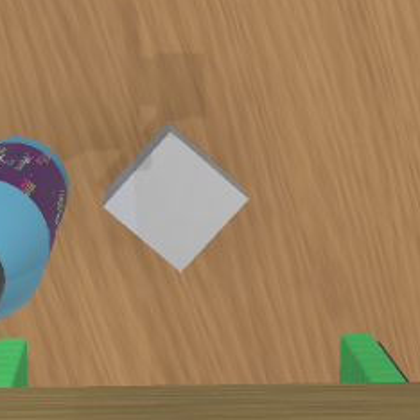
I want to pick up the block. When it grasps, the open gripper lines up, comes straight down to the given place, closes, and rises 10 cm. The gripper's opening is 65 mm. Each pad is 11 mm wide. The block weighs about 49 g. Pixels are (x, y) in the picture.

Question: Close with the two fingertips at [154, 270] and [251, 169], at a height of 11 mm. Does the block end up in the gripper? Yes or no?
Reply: Yes
